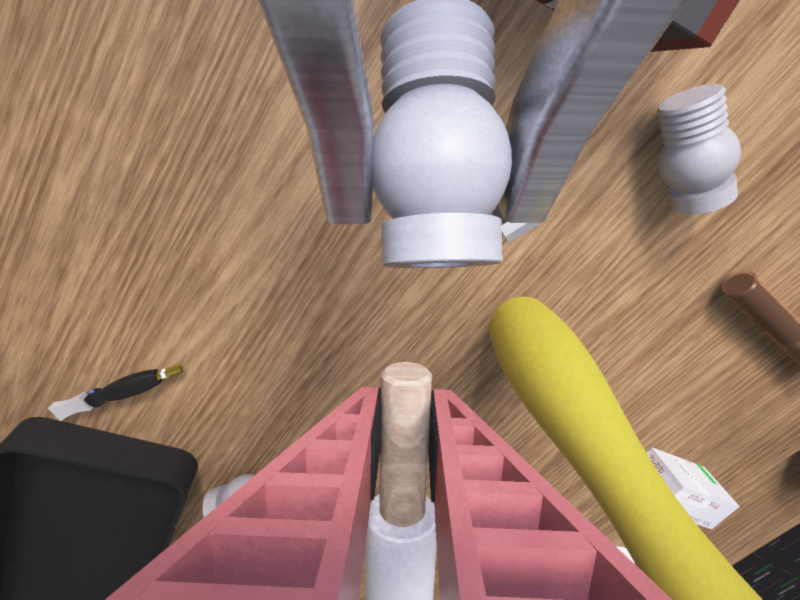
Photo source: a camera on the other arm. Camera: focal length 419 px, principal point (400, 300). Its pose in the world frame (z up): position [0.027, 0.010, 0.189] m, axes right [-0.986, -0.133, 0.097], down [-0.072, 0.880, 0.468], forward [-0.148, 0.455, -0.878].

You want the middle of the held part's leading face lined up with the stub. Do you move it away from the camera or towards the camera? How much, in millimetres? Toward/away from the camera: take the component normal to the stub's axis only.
Away, 10.9 mm

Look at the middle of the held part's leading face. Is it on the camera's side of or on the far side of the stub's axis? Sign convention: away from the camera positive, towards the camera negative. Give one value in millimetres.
-10.9

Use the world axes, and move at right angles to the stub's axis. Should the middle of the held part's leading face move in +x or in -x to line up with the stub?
+x

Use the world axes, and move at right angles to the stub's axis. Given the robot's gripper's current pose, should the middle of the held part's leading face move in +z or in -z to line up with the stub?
-z

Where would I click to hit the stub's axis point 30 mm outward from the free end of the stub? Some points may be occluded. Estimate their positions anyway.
(410, 252)

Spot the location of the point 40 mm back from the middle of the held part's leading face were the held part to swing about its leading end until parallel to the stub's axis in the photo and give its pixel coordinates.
(452, 45)

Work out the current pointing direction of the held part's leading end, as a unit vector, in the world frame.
[-0.10, 0.89, 0.45]

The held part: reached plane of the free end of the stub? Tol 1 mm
No

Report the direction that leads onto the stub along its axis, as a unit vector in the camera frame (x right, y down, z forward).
[-0.02, 0.96, 0.27]

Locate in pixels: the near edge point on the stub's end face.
(405, 380)

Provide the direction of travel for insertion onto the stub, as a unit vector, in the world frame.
[-0.09, 0.97, 0.21]

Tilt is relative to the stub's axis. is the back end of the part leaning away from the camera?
yes

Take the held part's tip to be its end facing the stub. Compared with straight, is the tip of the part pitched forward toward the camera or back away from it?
The tip is pitched forward toward the camera.

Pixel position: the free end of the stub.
(406, 371)

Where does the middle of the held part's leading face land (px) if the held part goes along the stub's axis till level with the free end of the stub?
(434, 393)

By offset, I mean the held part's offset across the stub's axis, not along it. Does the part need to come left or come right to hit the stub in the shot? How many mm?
Left, 6.9 mm

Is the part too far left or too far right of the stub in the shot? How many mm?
Right, 6.9 mm

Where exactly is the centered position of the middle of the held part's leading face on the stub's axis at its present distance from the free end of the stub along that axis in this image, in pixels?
(410, 254)

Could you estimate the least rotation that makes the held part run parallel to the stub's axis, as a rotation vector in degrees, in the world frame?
[-15, -1, -1]

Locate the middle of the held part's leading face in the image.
(441, 264)

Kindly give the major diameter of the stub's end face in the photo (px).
43 px

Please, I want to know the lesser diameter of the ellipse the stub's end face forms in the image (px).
19 px
